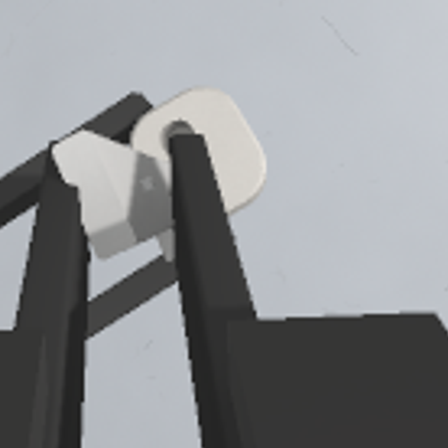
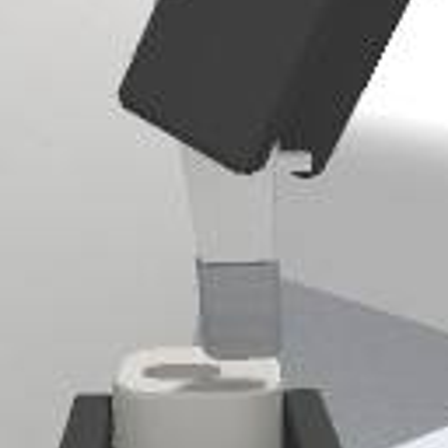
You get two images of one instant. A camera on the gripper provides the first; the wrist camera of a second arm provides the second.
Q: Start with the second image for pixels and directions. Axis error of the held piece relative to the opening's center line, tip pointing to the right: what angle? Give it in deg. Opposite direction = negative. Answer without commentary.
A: 2.7
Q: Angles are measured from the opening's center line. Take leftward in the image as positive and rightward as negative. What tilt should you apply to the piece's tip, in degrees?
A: 2.7°
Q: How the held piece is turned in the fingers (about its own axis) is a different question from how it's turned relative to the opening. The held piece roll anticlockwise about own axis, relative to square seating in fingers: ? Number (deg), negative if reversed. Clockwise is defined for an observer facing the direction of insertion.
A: 22.9
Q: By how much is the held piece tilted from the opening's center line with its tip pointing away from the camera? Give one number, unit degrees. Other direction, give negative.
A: 10.6
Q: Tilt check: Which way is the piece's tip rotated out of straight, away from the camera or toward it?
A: The tip is rotated 10.6° away from the camera.
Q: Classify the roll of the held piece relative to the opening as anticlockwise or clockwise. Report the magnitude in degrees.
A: Clockwise, 3.9°
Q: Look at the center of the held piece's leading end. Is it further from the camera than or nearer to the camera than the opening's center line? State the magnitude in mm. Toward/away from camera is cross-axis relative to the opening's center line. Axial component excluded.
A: Nearer, 2 mm
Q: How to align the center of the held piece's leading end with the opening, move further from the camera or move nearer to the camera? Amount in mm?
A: Further, 2 mm
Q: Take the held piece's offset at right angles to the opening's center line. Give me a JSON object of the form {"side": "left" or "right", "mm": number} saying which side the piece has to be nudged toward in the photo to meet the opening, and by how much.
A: {"side": "left", "mm": 7}
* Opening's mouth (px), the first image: [184, 149]
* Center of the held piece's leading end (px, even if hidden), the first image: [196, 194]
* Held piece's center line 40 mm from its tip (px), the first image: [108, 194]
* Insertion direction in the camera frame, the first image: [0.17, 0.23, 0.96]
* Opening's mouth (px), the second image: [182, 371]
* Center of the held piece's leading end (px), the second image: [243, 349]
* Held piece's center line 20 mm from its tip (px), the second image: [232, 187]
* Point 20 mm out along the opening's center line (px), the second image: [176, 206]
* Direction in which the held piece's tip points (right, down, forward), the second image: [0.10, 0.92, 0.37]
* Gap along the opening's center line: 3 mm
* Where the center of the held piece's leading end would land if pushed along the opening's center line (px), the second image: [243, 375]
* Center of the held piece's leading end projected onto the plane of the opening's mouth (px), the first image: [198, 195]
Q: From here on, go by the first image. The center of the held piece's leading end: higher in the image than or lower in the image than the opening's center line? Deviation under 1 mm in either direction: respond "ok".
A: Lower
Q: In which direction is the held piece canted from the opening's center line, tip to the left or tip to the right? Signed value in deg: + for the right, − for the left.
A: 10.5
